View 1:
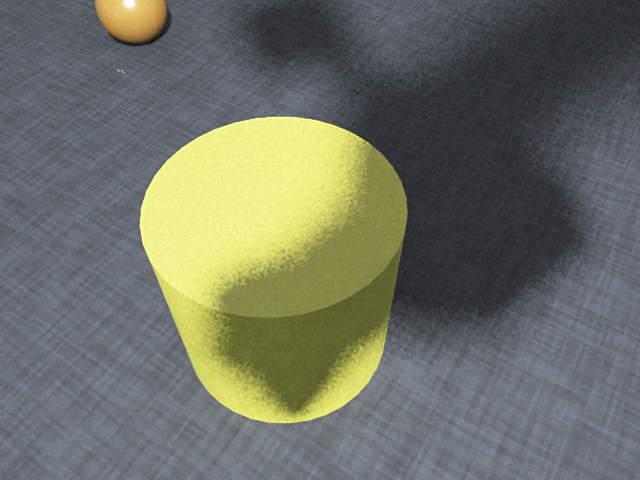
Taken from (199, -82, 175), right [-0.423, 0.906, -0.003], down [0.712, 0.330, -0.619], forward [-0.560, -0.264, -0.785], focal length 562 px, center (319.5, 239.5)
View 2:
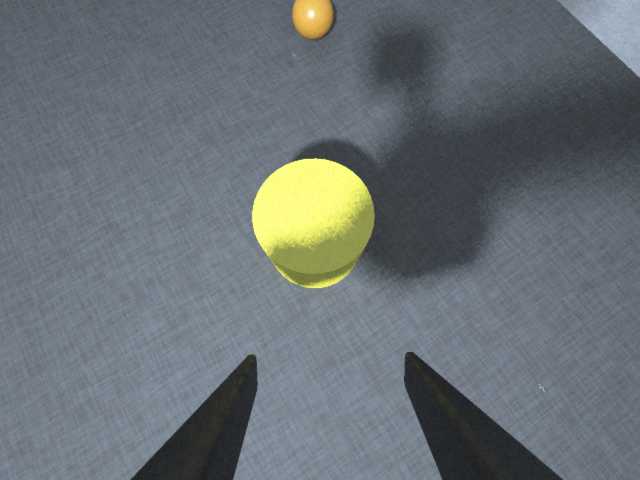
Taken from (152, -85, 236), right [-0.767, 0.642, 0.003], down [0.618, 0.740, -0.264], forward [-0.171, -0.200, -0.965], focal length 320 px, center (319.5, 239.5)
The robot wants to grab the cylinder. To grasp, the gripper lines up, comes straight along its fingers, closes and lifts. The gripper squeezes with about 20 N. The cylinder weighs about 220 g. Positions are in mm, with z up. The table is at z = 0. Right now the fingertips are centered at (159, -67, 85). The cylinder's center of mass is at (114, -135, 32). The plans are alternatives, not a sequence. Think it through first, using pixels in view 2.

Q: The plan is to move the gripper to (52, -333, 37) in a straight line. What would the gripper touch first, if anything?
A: Path of the gripper's tip: (330, 369) to (217, 1)
Height above the table: 85 mm to 37 mm
After 103 mm, a finger hits the cylinder at (333, 195).
Answer: The cylinder

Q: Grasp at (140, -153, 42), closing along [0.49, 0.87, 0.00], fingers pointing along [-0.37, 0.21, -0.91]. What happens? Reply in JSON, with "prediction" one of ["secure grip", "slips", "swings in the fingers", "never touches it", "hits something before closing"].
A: Open fingertips: (256, 183) and (271, 280)
Their height above the table: 42 mm
Way in: clear.
The fingers overlap it by 22 mm from their tips.
They meet a corner or a slope.
That's too steep for friction to hold.
Answer: {"prediction": "slips"}
